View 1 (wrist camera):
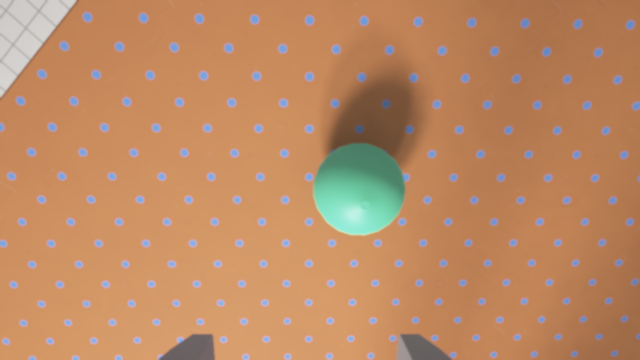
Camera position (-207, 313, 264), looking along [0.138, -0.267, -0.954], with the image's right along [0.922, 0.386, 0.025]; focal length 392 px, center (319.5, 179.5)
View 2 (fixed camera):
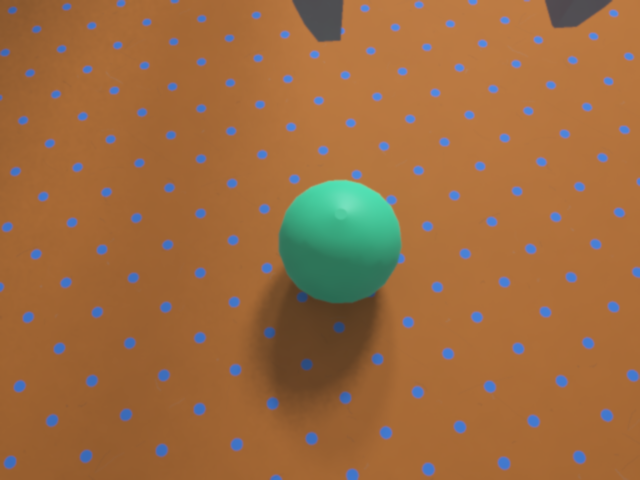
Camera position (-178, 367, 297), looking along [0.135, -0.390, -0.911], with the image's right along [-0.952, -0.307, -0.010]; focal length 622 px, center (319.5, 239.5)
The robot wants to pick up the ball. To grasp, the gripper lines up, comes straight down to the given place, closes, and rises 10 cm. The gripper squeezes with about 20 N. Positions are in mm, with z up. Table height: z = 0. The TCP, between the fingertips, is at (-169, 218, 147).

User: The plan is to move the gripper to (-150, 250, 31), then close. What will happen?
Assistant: It's held firmly, and lifts cleanly.

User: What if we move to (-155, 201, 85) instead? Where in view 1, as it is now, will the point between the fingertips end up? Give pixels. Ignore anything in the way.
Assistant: (320, 300)

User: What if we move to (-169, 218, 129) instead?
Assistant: (307, 318)
